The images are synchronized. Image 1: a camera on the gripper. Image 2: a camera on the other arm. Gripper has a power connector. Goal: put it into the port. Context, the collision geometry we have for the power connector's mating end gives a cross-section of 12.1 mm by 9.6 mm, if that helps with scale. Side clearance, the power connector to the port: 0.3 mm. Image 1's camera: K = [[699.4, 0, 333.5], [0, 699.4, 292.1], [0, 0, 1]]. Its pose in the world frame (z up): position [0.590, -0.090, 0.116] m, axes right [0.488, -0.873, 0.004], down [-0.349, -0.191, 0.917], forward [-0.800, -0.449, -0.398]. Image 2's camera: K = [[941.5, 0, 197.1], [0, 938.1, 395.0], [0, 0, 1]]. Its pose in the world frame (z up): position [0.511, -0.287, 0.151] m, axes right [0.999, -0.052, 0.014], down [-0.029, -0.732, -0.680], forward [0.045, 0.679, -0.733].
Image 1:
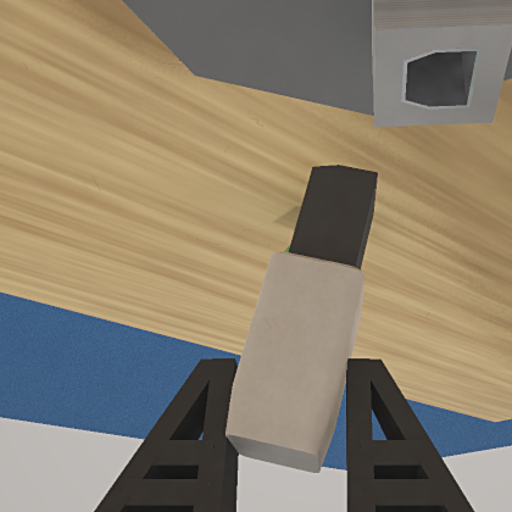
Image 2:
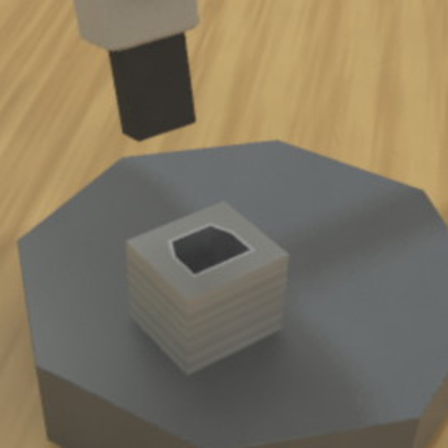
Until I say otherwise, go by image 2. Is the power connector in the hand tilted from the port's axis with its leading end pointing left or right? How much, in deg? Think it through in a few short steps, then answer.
Leading end at [154, 126]
20 mm back along its center line: [136, 11]
If it were straight, that would be at [151, 18]
The difference has a component of 15.7 px left
At about 6.02 px/mm, that's 15.7 / 6.02 = 2.6 mm
Its rear end leans asin(2.6 / 20) = 7° that way, so its leading end points right
Answer: Right, 7°

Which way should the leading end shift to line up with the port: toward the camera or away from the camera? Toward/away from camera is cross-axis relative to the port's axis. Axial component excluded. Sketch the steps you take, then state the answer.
Image 2: leading end at [154, 126], port at [207, 247]
Image 1: leading end at [344, 187], port at [438, 80]
Let g be the gap along the axis, d the offset away from image 2's camera, and s the offset to the right in image 2
s ≈ -9.7 mm
In image 2 it looks 21.5 mm out along the axis: 0.79 g + 0.62 d + 0.02 s = 21.5
In image 1 it looks 13.6 mm out along the axis: 0.77 g - 0.43 d - 0.47 s = 13.6
Solving: g = 18.3 mm, d = 11.7 mm
Answer: Toward

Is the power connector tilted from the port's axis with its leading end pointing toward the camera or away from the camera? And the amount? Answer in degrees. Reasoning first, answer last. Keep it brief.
If it were straight, the power connector would be seen about 59° from end-on
It's seen about 70° from end-on
Its rear end leans 70 - 59 = 11° away from the camera, so its leading end points toward the camera
Answer: Toward, 11°

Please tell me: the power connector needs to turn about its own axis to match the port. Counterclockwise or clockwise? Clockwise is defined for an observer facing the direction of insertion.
Counterclockwise

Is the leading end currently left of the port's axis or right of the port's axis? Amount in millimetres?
Left, 9.7 mm
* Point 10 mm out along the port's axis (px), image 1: [443, 132]
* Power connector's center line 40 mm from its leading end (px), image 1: [277, 447]
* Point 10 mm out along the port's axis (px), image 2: [208, 203]
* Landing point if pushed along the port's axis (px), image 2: [156, 209]
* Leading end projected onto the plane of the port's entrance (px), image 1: [343, 89]
